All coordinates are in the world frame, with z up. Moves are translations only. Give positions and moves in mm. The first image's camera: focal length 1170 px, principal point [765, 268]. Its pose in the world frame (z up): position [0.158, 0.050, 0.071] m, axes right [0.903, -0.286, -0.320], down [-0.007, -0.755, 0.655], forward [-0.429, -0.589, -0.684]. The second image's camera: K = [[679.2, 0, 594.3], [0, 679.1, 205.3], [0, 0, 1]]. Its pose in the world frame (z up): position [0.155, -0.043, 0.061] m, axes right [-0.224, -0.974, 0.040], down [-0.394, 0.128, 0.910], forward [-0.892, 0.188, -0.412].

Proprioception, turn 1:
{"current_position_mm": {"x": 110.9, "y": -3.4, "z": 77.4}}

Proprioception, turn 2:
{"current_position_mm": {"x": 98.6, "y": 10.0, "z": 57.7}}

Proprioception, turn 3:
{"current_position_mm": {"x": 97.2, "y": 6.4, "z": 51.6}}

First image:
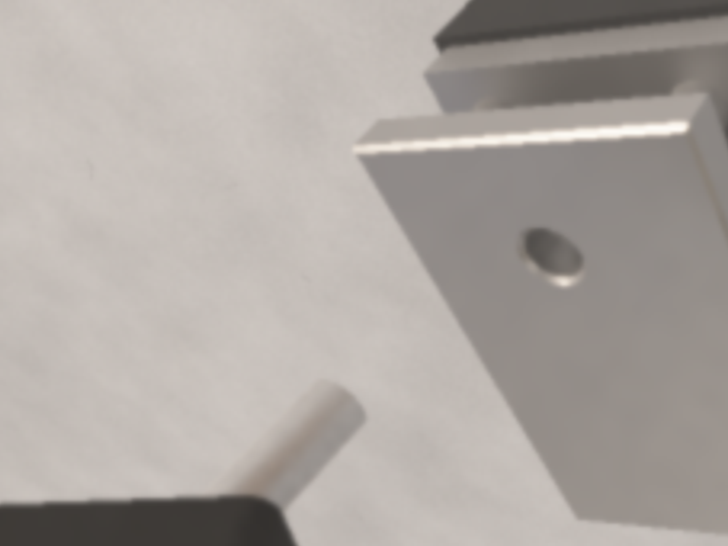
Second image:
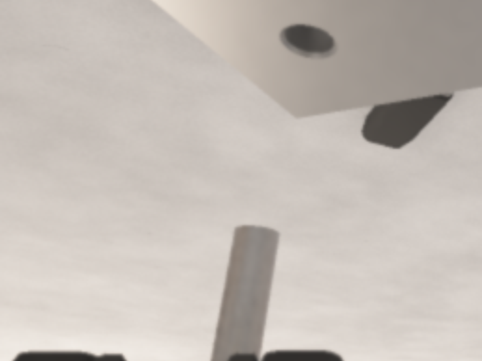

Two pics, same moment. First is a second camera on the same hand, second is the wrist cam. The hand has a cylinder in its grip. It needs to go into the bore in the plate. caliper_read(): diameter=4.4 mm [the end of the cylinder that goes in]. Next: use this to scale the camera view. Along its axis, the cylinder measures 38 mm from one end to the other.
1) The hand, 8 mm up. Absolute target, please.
{"x": 97.2, "y": 6.4, "z": 59.6}
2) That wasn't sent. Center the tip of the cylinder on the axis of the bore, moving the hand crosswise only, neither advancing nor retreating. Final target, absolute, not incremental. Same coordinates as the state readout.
{"x": 100.5, "y": 1.2, "z": 51.6}
